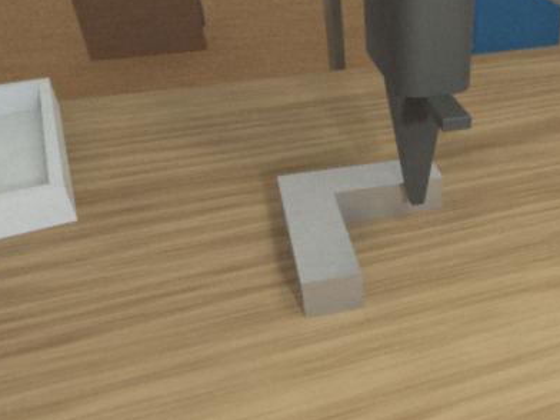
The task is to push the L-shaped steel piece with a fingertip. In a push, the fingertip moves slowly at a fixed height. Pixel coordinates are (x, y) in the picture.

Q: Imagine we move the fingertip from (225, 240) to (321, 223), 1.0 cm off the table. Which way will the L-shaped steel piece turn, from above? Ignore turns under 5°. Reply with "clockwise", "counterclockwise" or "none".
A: none
